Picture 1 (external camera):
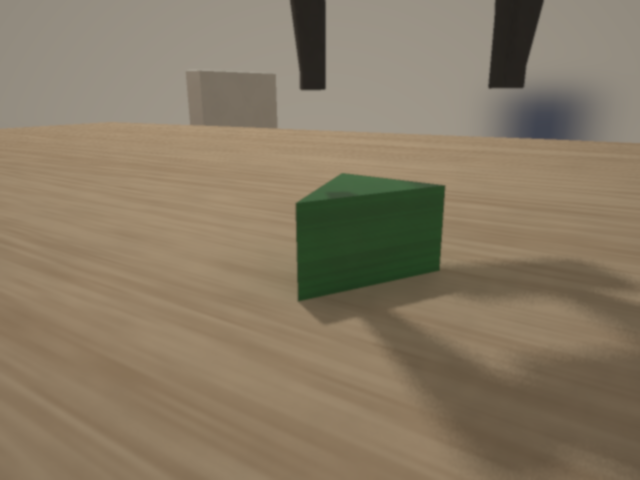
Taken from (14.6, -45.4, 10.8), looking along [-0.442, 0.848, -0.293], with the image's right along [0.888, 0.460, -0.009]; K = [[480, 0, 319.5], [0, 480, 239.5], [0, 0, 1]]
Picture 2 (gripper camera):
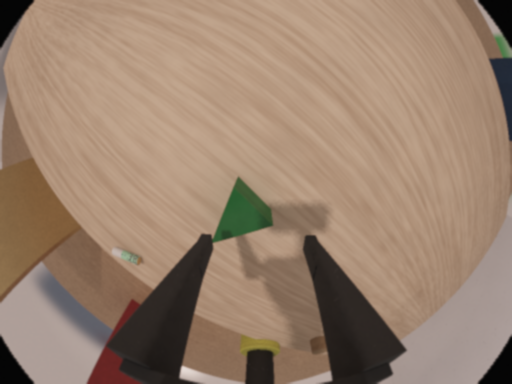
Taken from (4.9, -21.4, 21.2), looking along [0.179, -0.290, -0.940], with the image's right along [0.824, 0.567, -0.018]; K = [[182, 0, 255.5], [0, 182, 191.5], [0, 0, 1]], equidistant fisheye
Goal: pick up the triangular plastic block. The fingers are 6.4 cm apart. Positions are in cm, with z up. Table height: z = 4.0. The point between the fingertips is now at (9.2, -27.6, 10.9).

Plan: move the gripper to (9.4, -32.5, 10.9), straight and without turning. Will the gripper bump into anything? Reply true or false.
false
